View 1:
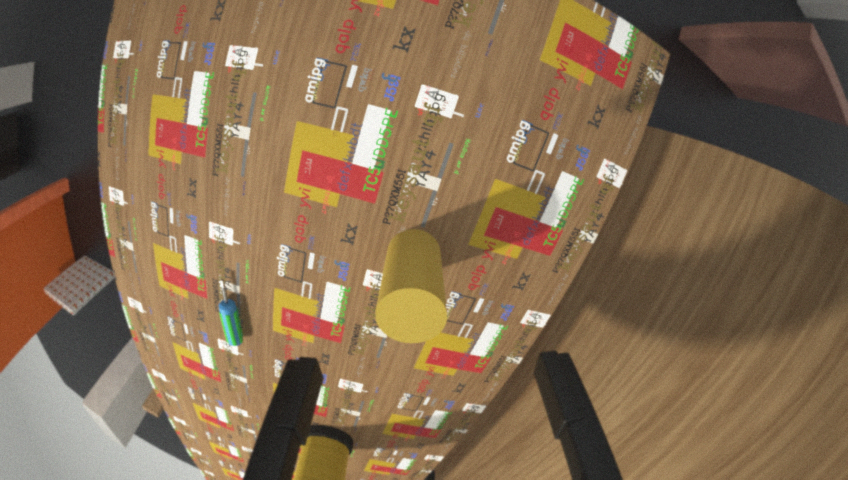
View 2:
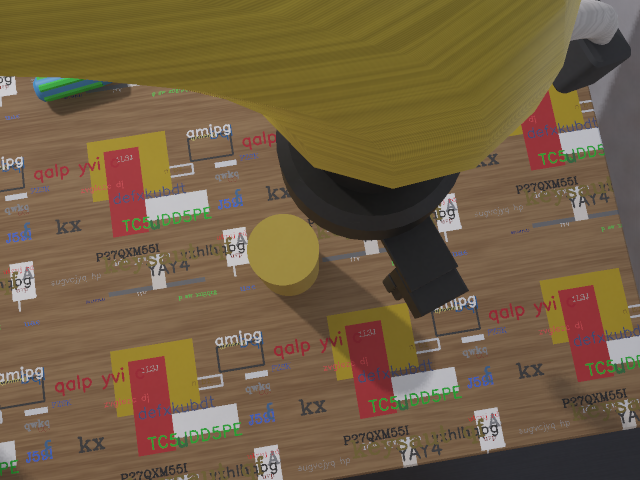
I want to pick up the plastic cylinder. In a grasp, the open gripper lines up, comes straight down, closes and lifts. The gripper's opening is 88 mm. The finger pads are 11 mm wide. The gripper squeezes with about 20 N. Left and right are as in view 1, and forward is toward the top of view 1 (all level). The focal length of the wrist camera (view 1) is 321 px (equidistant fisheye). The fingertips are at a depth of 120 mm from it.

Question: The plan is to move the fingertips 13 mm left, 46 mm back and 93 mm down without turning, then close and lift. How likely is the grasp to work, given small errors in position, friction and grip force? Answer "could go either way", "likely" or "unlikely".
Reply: likely
